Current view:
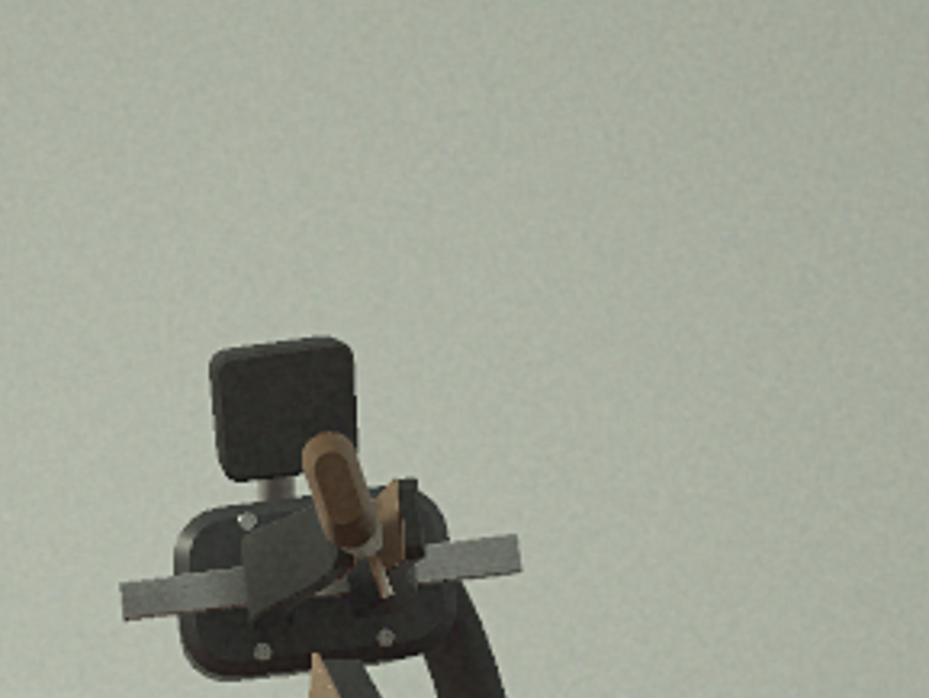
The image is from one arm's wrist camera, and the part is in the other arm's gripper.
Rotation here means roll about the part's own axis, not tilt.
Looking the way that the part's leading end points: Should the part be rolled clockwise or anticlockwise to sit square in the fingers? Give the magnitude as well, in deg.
12° anticlockwise

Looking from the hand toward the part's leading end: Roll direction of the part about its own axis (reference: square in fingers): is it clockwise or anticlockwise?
clockwise

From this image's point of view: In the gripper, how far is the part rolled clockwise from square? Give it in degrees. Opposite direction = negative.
-12

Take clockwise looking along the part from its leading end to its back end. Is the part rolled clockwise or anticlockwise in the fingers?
anticlockwise
